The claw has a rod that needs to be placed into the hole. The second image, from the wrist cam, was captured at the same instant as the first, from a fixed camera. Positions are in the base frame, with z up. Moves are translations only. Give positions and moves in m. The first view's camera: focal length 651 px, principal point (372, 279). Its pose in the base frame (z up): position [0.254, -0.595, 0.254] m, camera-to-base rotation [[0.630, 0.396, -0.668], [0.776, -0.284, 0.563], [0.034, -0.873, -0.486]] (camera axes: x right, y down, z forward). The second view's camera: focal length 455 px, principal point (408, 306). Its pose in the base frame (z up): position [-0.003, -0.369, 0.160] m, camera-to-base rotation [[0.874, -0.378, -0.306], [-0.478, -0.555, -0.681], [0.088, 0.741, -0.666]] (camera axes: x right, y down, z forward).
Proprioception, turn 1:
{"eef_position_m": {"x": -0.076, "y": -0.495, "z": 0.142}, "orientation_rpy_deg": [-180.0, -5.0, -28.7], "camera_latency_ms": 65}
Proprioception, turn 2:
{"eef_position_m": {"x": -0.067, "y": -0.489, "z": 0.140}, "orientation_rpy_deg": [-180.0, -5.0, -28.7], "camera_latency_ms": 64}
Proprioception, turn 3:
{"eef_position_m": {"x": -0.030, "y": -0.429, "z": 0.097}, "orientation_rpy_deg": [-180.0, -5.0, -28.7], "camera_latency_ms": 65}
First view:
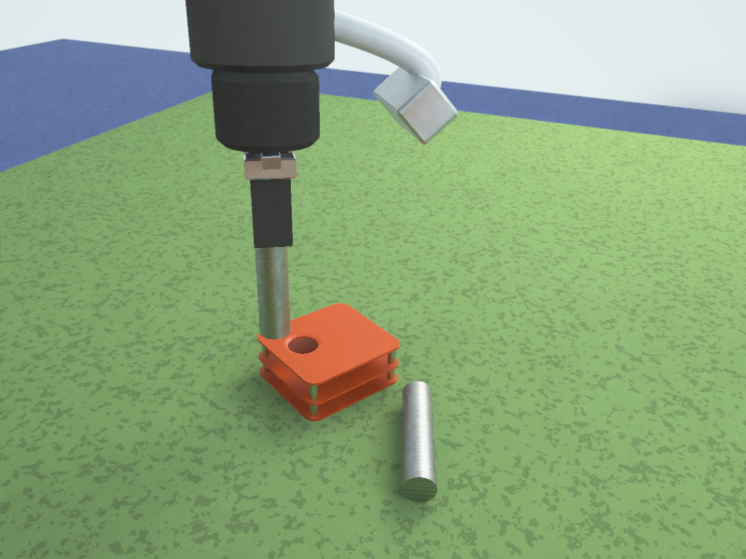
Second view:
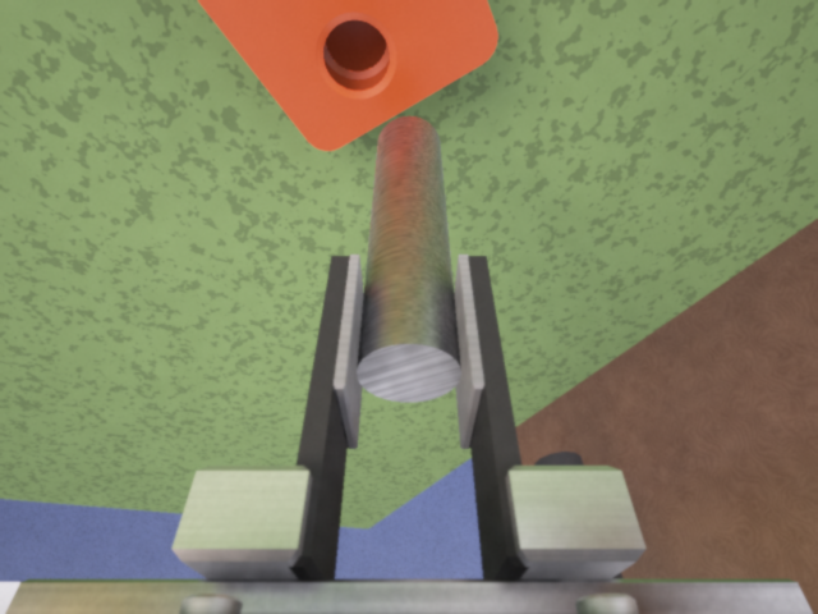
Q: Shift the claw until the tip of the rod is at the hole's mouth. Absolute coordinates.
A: {"x": -0.033, "y": -0.408, "z": 0.078}
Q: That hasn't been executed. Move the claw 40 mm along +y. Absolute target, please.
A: {"x": -0.030, "y": -0.389, "z": 0.097}
